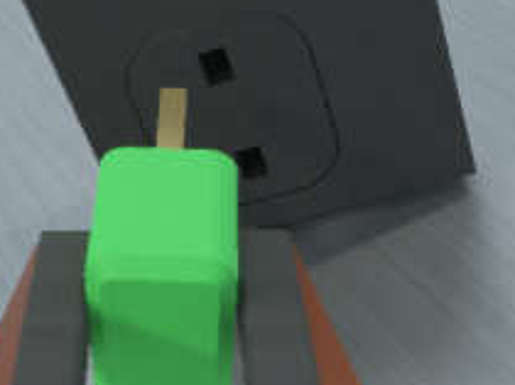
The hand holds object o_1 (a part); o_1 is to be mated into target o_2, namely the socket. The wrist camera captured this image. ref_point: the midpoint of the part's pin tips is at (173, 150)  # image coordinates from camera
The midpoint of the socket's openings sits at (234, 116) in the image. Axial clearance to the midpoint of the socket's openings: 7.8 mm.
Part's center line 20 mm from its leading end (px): (168, 238)
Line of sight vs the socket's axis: 36°
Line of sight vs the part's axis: 43°
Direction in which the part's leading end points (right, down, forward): [0.07, -0.62, 0.78]
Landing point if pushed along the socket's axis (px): (173, 122)

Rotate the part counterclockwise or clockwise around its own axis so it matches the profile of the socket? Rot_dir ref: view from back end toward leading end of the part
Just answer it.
Counterclockwise

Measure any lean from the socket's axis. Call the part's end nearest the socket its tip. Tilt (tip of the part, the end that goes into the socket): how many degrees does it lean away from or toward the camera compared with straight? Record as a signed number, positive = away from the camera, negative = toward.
-5°

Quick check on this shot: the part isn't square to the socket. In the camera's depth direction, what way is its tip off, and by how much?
Toward the camera, 5°

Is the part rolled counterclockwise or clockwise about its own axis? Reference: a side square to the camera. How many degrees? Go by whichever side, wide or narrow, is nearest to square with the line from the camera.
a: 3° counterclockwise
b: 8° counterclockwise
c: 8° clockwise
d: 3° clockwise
a
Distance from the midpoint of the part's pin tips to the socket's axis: 11 mm
